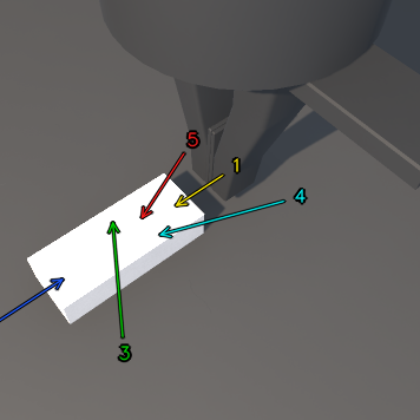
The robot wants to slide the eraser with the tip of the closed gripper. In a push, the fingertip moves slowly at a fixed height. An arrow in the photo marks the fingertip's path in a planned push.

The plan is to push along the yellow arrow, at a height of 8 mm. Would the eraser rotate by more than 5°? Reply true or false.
false
